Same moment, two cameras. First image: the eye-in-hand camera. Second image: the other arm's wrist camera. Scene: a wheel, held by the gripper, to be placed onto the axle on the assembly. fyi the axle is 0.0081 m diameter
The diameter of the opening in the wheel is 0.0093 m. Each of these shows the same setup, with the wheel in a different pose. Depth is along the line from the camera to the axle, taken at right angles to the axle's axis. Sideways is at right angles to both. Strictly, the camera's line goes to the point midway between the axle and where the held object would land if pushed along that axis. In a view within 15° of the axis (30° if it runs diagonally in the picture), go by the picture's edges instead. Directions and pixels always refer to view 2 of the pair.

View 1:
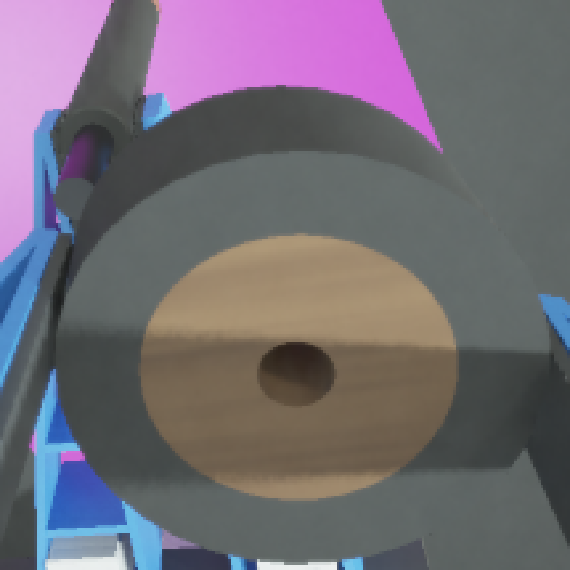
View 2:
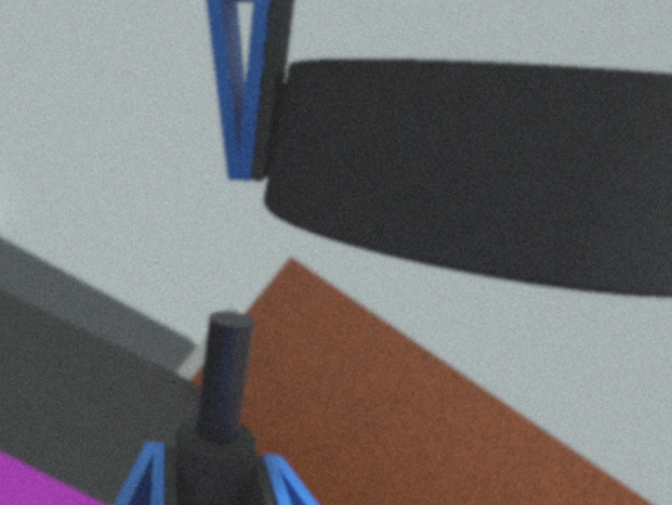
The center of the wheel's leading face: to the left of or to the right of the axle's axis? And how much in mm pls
right, 32 mm
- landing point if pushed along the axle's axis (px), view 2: x=429, y=349

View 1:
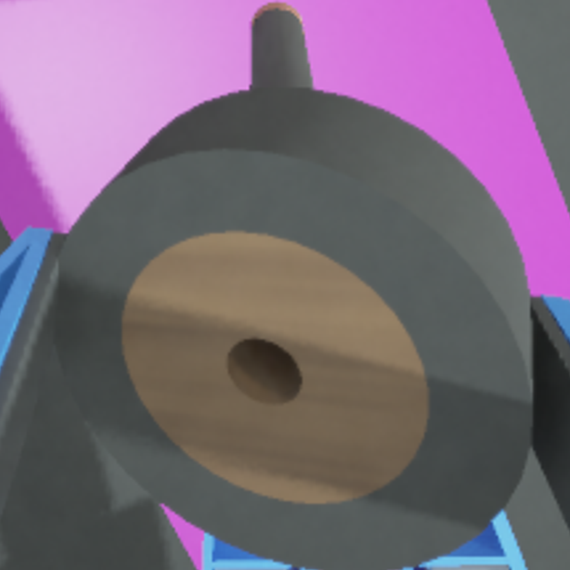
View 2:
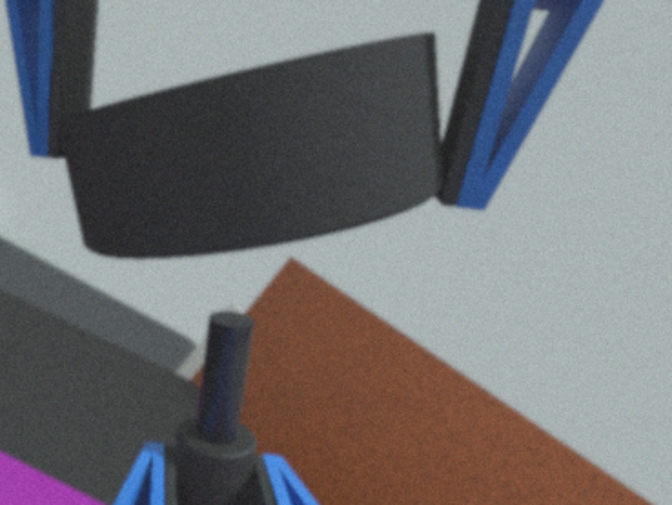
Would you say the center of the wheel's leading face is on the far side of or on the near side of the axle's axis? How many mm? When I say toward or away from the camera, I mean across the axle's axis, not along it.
far side, 4 mm
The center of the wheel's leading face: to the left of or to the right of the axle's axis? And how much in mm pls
0 mm
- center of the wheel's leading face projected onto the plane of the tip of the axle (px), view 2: x=235, y=312

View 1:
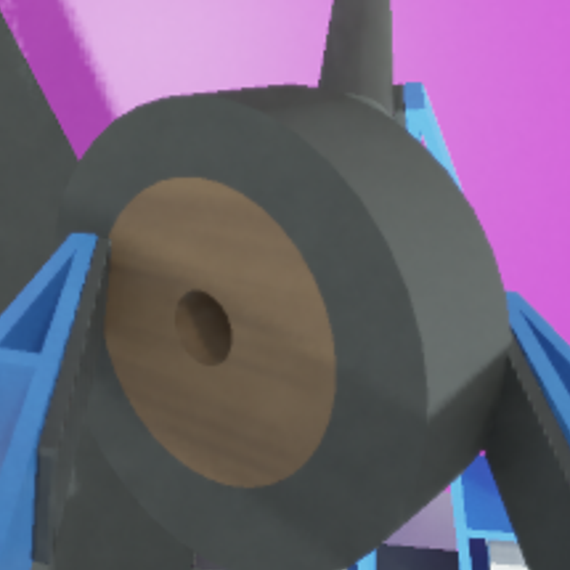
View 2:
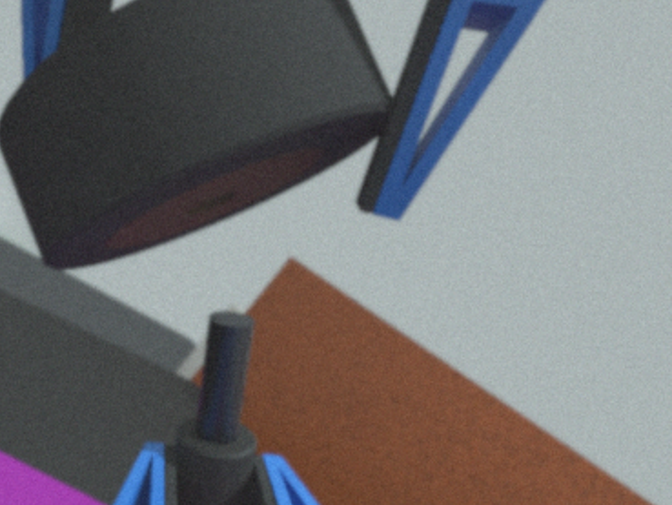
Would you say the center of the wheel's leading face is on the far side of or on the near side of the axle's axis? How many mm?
near side, 3 mm
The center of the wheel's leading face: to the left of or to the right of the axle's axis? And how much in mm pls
left, 6 mm
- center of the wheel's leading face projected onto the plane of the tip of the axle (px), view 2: x=198, y=321

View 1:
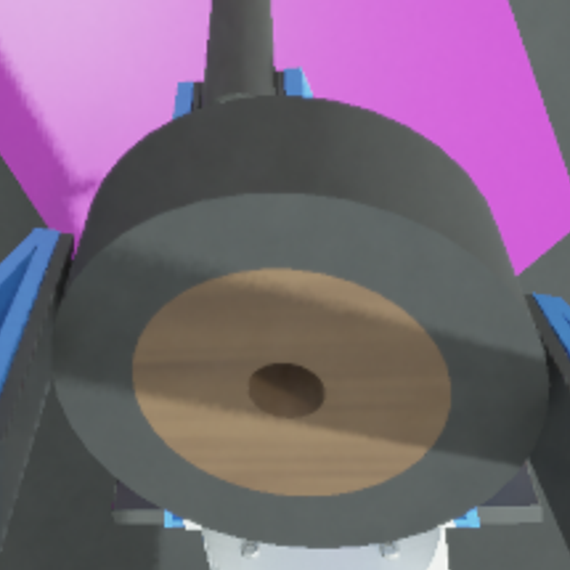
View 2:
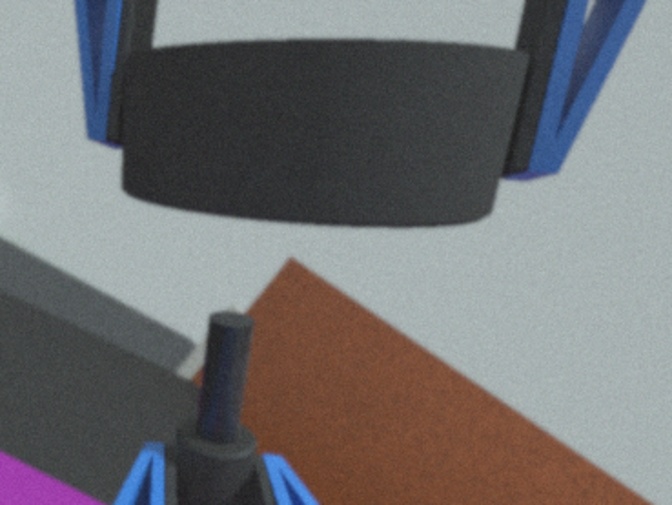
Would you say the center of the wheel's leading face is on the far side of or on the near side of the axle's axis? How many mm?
far side, 6 mm
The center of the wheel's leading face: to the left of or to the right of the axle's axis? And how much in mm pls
right, 7 mm
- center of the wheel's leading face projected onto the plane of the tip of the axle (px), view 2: x=271, y=314
